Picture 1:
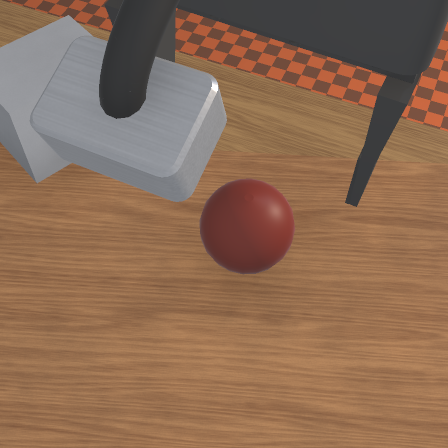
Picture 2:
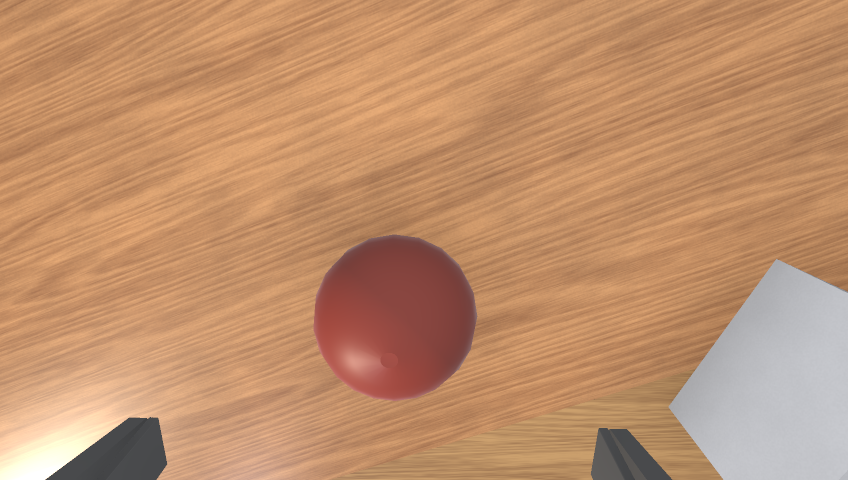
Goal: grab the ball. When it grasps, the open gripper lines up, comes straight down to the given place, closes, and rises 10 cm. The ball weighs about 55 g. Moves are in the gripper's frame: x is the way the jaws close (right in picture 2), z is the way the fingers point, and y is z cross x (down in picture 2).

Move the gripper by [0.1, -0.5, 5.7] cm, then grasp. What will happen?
It's held firmly, and lifts cleanly.

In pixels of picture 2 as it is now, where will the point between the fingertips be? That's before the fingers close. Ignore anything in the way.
[397, 313]

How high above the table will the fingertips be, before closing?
2.6 cm

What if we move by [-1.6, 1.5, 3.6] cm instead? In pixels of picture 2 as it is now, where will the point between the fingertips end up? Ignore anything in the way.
[342, 397]

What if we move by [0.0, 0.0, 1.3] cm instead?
[383, 409]

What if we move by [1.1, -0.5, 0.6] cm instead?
[426, 412]

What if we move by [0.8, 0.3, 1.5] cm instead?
[413, 413]

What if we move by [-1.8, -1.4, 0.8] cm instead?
[307, 371]

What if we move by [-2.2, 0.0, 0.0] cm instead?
[285, 443]

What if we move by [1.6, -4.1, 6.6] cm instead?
[443, 210]

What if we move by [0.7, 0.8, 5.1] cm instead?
[415, 356]
